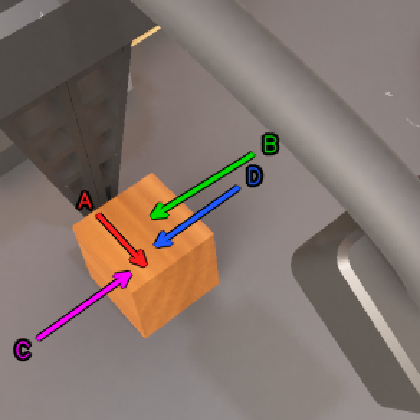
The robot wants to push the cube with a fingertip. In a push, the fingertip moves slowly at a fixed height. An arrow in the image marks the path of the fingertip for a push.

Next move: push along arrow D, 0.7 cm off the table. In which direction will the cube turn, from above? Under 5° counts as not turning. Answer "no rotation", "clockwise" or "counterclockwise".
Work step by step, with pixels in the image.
The push goes from [237, 188] to [157, 244].
In the image, it goes mostly left.
The center of mass is at [148, 256]. Projected to the push's height, it's at [152, 270].
The push's line passes above the center of mass.
Pushing left, above the center of mass, turns it counterclockwise.
Answer: counterclockwise
